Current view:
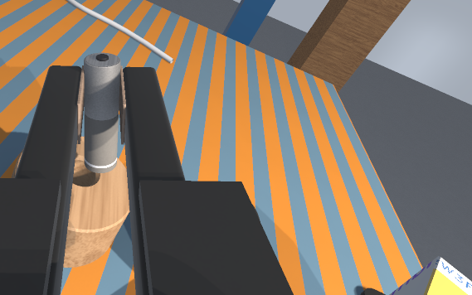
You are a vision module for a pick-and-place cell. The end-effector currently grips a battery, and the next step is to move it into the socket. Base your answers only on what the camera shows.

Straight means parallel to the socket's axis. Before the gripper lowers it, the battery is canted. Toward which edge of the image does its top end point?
Left
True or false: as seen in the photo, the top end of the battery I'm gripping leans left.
True
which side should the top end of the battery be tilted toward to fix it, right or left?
right
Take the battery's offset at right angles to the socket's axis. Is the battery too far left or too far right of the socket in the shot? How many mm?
Right, 7 mm
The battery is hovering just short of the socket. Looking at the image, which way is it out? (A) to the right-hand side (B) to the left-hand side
A
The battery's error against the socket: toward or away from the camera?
Toward
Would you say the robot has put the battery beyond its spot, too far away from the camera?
No
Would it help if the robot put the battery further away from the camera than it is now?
Yes
